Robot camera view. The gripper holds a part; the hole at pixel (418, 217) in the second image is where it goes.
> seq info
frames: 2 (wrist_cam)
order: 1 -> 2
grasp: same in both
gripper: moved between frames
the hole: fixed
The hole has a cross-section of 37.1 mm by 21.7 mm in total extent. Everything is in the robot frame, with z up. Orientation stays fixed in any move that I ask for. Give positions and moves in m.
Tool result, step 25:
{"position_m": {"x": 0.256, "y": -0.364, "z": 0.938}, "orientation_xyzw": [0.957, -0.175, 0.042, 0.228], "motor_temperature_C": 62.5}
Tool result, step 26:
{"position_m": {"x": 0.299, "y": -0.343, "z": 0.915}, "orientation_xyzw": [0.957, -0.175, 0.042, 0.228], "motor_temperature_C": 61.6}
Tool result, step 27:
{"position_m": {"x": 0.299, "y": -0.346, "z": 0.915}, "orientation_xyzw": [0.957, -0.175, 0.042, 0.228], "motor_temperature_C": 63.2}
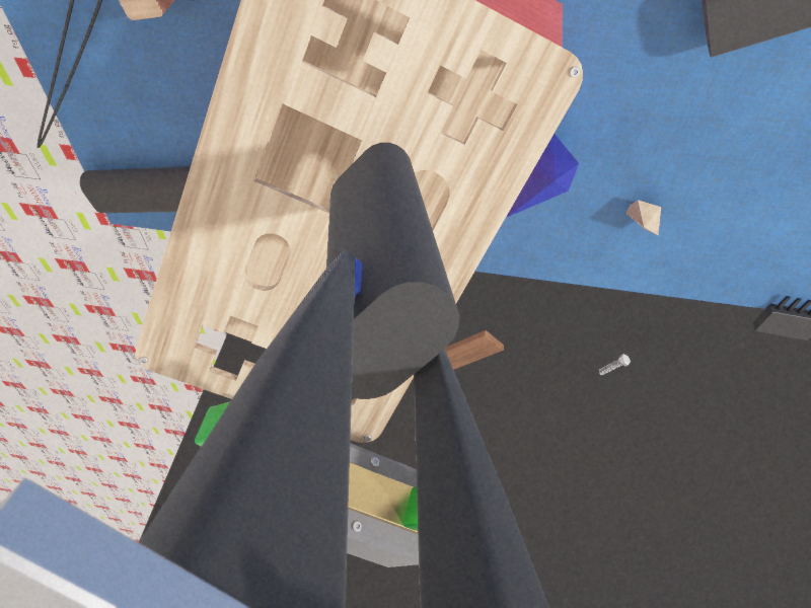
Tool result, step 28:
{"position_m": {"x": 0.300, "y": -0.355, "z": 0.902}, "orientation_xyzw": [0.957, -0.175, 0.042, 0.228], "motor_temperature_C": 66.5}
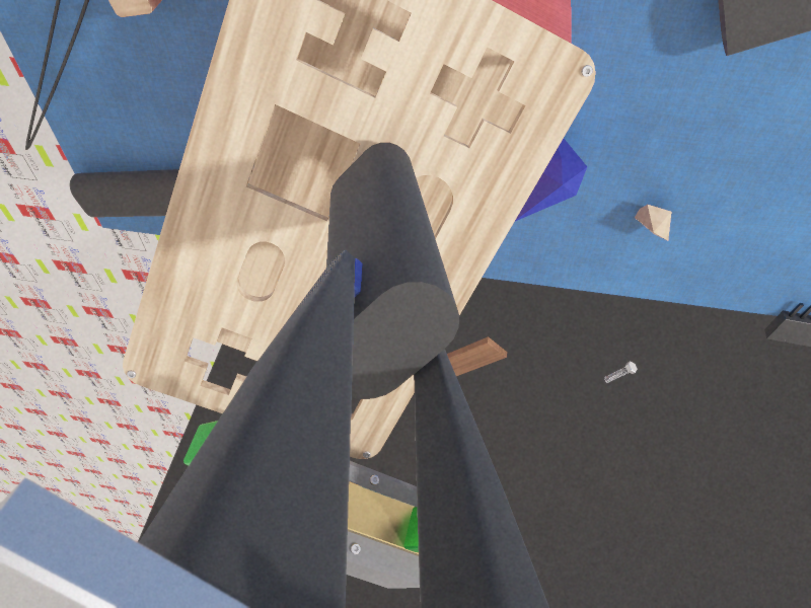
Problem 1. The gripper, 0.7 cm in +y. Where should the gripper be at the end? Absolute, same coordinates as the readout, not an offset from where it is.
{"x": 0.300, "y": -0.348, "z": 0.902}

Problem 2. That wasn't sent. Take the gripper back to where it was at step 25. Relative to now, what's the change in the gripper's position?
{"x": -0.044, "y": -0.009, "z": 0.036}
